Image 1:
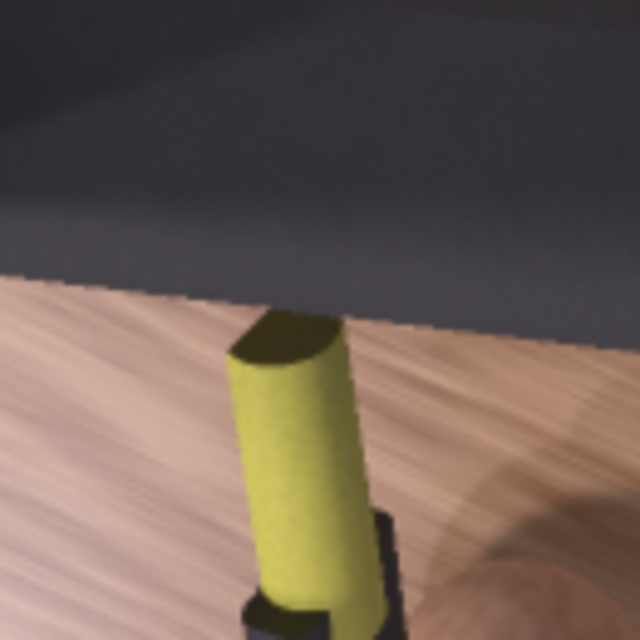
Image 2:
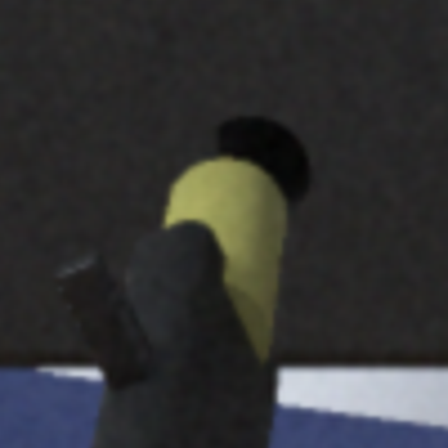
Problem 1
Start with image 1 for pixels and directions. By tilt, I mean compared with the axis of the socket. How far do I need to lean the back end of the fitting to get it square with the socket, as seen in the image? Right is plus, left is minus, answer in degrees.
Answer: -8°
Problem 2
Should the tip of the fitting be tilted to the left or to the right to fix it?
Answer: The tip should be tilted to the right.
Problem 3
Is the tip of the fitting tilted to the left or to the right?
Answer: The tip is tilted to the left.
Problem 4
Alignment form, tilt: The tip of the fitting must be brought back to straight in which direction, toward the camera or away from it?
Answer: The tip must be brought back 2° away from the camera.
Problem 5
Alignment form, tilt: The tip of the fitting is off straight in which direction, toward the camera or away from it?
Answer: The tip is off straight by 2° toward the camera.
